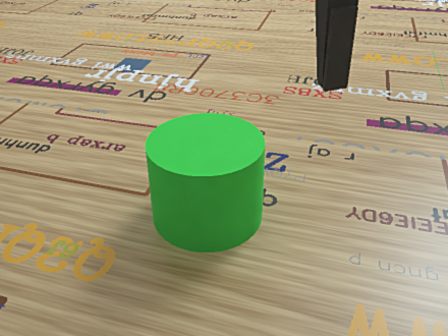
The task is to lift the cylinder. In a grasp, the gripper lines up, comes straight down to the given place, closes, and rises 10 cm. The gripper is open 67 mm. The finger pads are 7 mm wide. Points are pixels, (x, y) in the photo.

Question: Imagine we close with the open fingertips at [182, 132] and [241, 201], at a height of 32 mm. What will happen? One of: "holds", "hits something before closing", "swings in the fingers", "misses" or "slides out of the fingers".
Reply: holds
